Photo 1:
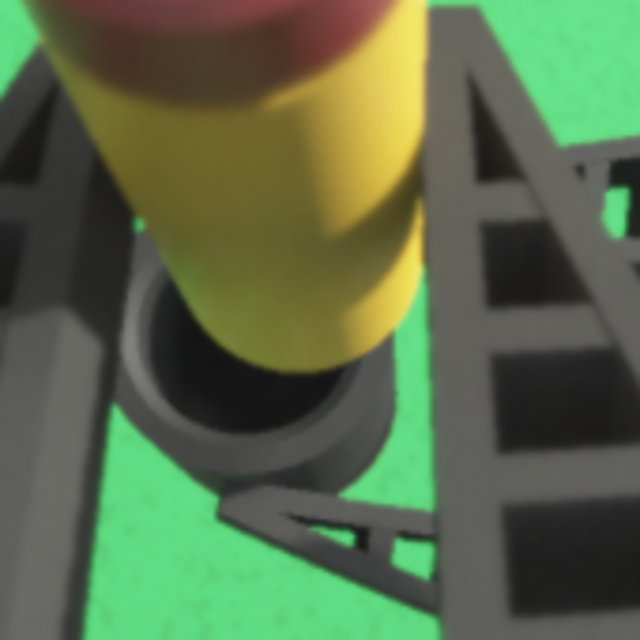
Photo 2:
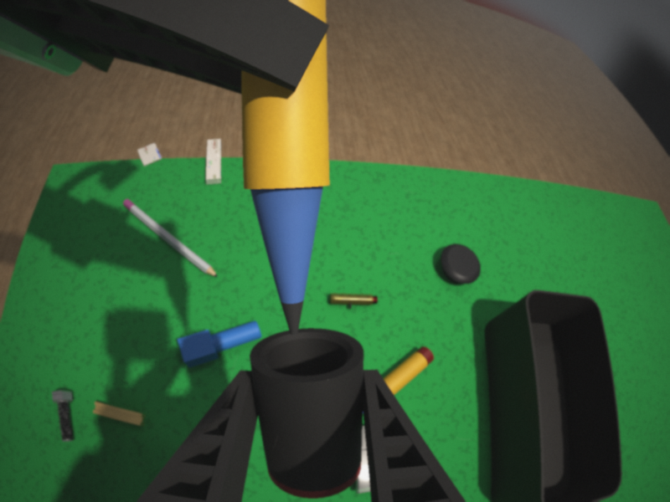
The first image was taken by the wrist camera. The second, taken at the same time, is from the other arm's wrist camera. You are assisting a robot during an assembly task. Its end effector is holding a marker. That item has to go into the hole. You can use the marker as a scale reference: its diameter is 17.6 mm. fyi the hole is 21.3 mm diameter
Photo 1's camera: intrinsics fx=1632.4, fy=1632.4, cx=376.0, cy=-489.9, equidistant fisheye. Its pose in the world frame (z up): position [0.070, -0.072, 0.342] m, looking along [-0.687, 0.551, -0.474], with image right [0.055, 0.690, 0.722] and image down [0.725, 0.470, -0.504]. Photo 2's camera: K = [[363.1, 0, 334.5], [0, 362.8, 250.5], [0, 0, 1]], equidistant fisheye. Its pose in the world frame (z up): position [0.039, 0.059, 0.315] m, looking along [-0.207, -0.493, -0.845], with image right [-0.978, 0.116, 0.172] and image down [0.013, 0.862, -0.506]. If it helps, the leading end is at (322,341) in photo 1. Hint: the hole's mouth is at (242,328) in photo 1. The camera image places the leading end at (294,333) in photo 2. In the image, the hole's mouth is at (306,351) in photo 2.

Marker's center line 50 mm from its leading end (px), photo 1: (282,191)
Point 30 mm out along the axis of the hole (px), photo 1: (207,255)
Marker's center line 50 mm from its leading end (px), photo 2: (284,103)
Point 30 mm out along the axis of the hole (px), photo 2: (300,236)
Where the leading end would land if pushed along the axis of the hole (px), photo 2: (296,368)
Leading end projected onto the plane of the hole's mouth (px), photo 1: (327,359)

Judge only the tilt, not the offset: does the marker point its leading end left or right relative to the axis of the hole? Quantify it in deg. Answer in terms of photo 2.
0 degrees

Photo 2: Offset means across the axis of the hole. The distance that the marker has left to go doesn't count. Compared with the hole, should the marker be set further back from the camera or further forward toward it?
Further back

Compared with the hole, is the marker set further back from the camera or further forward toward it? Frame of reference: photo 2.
Further forward
